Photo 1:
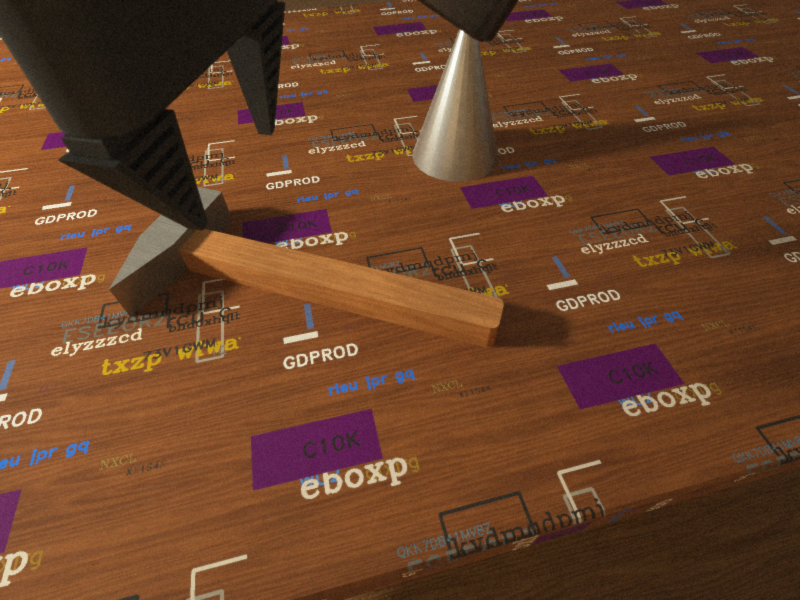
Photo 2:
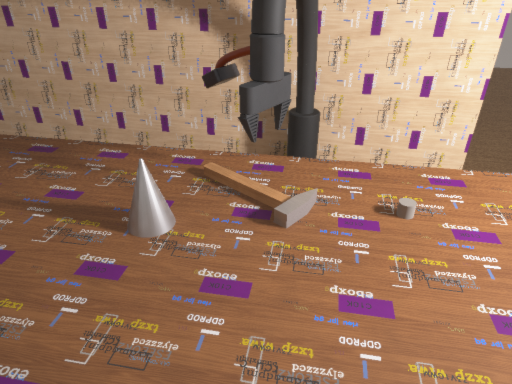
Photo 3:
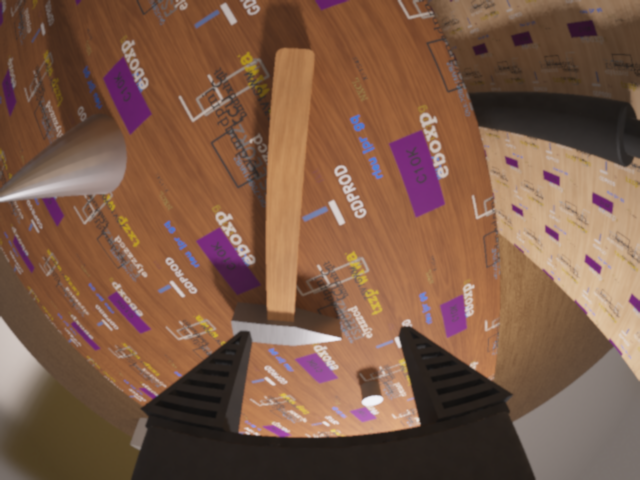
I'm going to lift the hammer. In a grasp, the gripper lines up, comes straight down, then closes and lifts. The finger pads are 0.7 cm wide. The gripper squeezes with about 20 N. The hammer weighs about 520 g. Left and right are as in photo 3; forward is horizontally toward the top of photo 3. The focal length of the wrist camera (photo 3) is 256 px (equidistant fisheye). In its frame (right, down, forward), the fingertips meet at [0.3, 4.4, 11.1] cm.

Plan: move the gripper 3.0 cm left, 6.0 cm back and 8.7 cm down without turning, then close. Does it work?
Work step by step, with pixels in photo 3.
Open fingertips: [247, 306] and [325, 305]
Their height above the table: 2.2 cm
Way in: clear.
Between the pads: nothing. They close 0.2 cm short of it.
Answer: No

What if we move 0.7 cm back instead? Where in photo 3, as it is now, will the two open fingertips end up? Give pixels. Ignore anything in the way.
[253, 345] and [396, 341]

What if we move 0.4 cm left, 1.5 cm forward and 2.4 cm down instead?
[246, 280] and [383, 277]

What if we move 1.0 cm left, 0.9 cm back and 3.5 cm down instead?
[248, 302] and [365, 300]

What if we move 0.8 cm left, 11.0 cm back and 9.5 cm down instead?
[278, 337] and [346, 336]

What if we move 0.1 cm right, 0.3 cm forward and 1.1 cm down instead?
[256, 315] and [396, 311]

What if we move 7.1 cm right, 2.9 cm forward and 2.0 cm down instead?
[403, 258] and [511, 252]

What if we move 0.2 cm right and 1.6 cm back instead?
[260, 356] and [397, 351]

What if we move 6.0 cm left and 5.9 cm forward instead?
[104, 221] and [252, 212]
